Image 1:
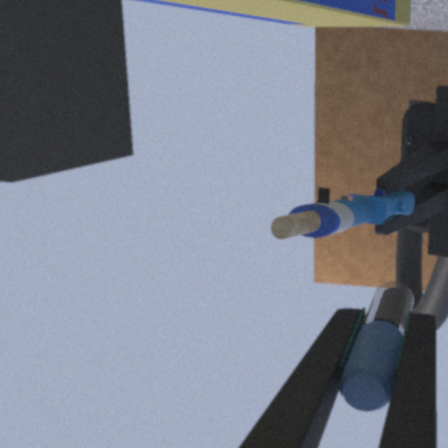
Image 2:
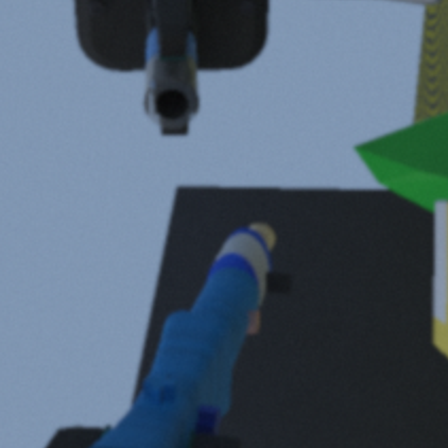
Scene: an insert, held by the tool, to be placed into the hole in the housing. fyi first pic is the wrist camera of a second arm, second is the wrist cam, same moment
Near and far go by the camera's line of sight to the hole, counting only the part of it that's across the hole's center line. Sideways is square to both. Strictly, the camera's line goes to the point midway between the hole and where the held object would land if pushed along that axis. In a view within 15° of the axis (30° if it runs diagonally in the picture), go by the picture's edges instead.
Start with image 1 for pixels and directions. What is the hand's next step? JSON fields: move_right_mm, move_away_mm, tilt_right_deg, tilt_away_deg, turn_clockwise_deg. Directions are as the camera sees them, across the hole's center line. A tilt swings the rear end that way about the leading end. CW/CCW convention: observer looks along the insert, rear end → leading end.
{"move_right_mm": 31.7, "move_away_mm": 1.2, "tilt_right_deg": -17, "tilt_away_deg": -9, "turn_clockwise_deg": 0}
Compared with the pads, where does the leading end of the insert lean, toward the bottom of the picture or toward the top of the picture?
up
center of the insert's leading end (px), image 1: (280, 228)
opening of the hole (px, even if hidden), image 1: (394, 298)
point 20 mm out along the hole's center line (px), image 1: (406, 258)
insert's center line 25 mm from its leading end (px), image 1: (331, 216)
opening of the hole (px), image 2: (171, 104)
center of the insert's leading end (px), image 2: (260, 236)
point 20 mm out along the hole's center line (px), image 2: (172, 157)
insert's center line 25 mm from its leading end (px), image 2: (233, 292)
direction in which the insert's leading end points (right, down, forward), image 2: [0.18, -0.27, 0.95]
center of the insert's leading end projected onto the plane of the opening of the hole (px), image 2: (260, 233)
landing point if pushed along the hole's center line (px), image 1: (278, 229)
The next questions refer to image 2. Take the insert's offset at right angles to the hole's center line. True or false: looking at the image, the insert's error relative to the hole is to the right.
True
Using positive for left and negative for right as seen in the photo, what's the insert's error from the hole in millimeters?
-13.5 mm
